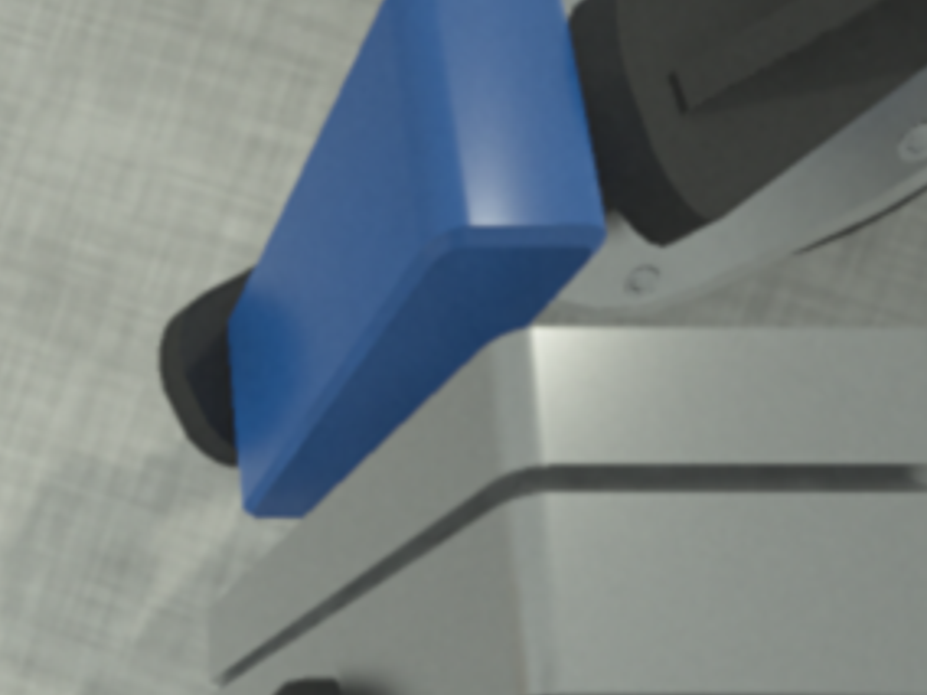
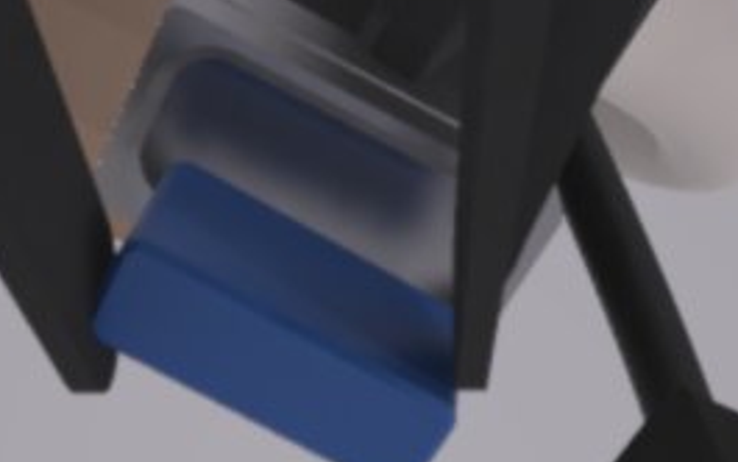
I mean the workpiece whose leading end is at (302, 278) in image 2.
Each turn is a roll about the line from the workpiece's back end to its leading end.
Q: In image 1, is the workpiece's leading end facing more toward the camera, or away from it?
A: Toward
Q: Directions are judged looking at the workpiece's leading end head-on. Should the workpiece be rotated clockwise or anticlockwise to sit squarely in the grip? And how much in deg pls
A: Clockwise, 30.0°
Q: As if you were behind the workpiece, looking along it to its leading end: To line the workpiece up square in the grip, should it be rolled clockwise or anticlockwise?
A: Anticlockwise
